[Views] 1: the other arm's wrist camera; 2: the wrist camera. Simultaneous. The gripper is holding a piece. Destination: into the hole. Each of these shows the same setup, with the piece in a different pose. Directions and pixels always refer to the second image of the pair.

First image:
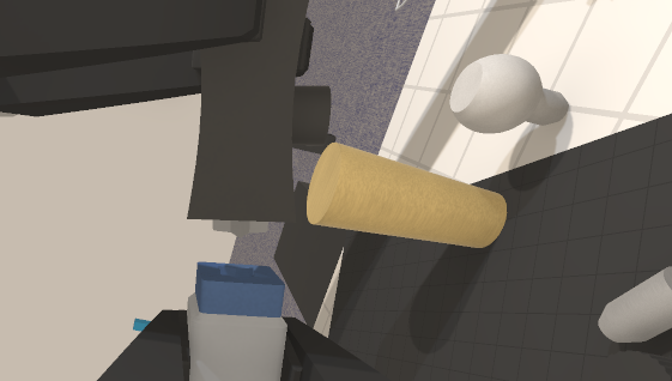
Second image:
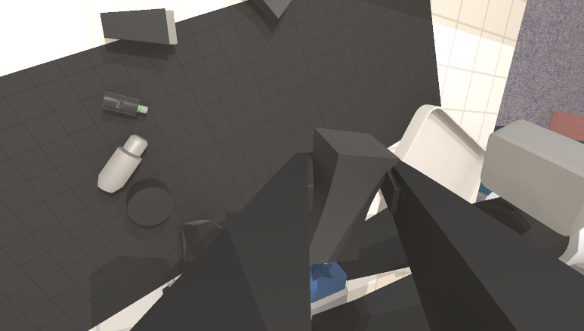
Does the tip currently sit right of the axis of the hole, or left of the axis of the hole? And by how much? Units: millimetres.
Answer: Left, 2 mm
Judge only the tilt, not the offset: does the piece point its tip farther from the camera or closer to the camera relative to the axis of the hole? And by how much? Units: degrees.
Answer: Closer, 2°
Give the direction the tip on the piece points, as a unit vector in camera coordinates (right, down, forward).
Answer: [-0.26, 0.89, 0.38]

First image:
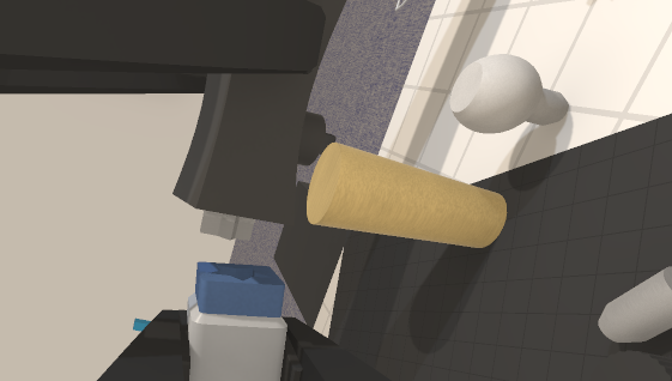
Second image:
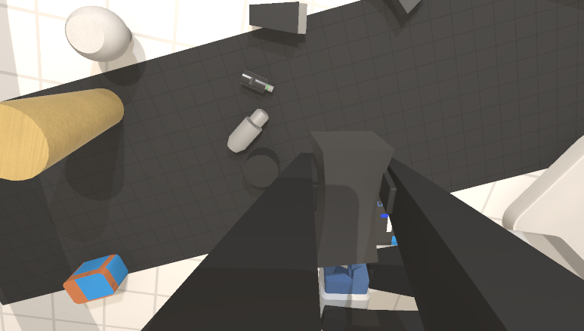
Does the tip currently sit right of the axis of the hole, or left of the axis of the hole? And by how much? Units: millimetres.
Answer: Left, 3 mm
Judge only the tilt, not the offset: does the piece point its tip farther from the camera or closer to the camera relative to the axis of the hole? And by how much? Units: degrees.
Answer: Closer, 7°
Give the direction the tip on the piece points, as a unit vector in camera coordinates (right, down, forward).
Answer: [-0.05, 0.94, 0.35]

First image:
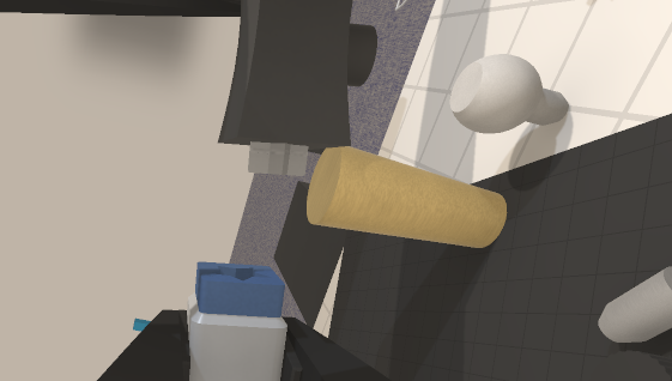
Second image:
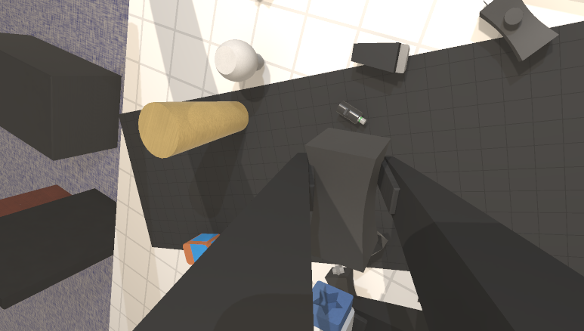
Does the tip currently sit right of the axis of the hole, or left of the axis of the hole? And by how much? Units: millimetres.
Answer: Right, 4 mm
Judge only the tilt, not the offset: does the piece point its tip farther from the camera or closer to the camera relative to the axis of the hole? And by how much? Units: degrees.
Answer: Closer, 1°
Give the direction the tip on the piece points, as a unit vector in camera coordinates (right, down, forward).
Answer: [-0.02, 0.92, 0.39]
